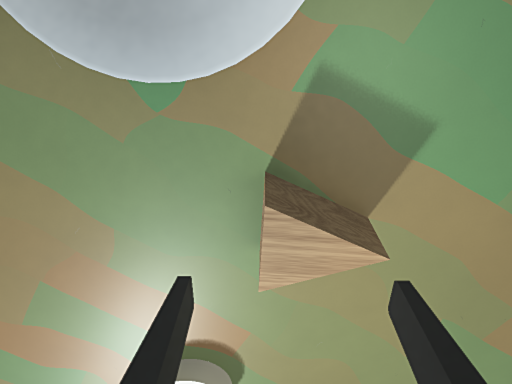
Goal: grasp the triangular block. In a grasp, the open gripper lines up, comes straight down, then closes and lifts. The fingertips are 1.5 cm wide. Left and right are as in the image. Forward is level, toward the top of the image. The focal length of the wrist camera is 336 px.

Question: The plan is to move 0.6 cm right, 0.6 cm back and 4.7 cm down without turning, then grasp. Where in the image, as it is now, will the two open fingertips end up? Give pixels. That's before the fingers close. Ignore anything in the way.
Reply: (225, 231) and (368, 233)

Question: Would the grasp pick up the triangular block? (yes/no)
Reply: no

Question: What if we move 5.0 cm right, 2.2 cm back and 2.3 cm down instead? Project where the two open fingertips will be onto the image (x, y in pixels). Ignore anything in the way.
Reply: (323, 295) and (482, 298)

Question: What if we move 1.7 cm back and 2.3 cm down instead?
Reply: (206, 284) and (365, 287)

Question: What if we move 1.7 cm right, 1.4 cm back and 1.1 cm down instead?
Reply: (245, 298) and (420, 302)

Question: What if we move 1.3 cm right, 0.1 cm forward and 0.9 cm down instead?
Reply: (233, 271) and (419, 275)

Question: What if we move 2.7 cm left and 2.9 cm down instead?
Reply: (143, 240) and (302, 243)

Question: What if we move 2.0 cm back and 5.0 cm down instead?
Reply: (215, 251) and (350, 253)

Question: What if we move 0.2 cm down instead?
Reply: (194, 285) and (388, 289)
